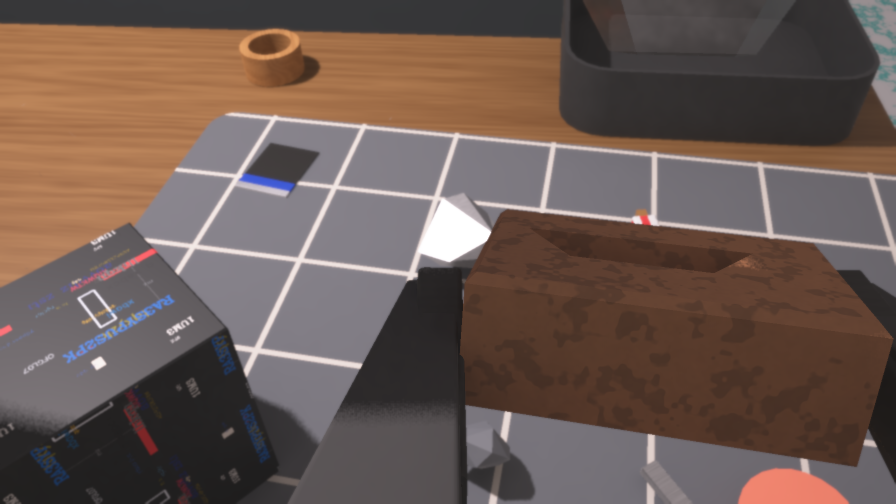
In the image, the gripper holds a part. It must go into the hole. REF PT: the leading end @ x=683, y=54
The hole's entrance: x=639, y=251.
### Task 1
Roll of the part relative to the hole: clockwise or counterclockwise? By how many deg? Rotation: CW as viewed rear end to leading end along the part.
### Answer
0 deg
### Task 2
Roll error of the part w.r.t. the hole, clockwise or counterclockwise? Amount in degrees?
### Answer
0 deg
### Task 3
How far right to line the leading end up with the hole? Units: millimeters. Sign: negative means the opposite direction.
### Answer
-1.5
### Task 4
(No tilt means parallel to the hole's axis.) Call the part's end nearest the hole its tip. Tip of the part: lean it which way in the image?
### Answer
Left
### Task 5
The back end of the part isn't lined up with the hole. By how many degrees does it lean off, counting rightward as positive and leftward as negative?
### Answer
-3°
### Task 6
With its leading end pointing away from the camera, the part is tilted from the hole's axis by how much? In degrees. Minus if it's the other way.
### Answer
0
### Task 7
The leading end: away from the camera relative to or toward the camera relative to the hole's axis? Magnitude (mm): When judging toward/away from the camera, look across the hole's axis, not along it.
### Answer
2.4 mm away
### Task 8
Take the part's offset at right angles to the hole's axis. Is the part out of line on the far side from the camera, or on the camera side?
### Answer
On the far side from the camera, 2.4 mm.
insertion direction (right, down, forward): [-0.06, 0.94, 0.33]
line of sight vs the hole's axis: 72 deg
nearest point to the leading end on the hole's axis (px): x=669, y=54
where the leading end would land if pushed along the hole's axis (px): x=652, y=247
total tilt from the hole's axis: 3 deg
